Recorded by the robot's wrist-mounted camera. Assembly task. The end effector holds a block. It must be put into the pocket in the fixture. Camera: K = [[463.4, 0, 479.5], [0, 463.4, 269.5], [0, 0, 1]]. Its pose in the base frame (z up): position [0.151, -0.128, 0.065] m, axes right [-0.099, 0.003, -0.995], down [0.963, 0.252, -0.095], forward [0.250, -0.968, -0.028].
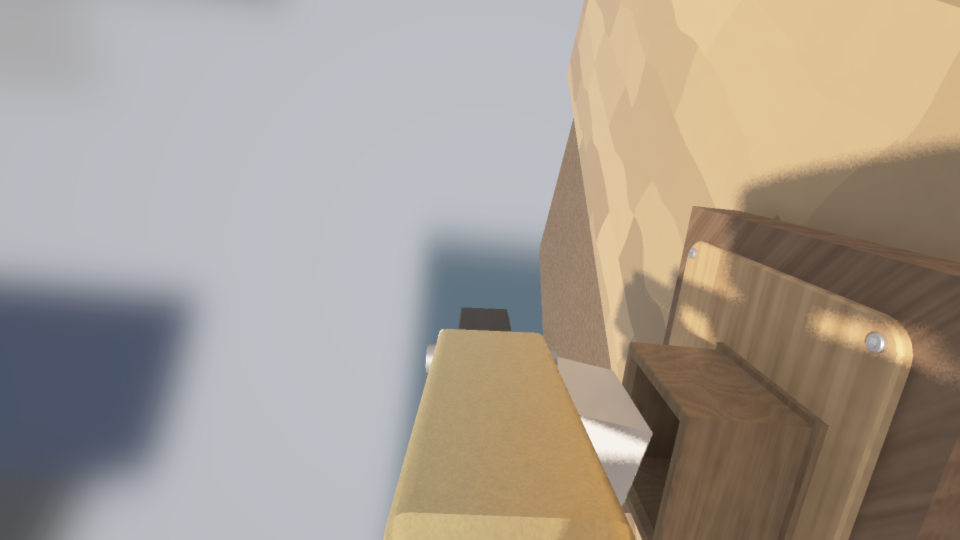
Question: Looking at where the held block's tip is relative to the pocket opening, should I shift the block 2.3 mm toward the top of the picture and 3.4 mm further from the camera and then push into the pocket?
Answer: Not yet. Swing the block's rear end 7.5° toward the bottom of the picture and 5.7° further from the camera, pivoting on its leading end. Then make that move, and push it straight in.
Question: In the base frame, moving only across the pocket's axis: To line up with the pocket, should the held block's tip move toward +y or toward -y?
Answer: -y
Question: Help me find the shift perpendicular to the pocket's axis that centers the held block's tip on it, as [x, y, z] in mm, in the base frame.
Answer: [0.0, -4.1, 0.0]
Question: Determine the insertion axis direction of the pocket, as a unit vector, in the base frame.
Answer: [0.00, 0.00, -1.00]
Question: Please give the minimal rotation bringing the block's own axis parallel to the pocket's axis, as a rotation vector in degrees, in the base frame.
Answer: [1, 9, 0]
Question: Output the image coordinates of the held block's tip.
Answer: (613, 447)
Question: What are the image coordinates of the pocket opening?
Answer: (639, 441)
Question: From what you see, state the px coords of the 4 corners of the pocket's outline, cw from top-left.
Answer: (631, 362), (675, 423), (649, 535), (613, 454)
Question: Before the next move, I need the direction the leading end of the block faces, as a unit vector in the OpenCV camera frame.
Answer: [0.97, 0.25, 0.08]
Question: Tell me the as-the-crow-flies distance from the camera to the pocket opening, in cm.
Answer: 15.4 cm
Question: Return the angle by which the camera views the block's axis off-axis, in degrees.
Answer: 66.0°
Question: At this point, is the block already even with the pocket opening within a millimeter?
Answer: No
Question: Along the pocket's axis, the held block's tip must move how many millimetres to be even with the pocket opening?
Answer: 9.1 mm
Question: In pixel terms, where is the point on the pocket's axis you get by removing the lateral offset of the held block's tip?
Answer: (609, 438)
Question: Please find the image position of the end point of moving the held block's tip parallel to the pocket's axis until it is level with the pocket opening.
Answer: (644, 450)
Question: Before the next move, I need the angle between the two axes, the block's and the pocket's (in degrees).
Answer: 9.4°
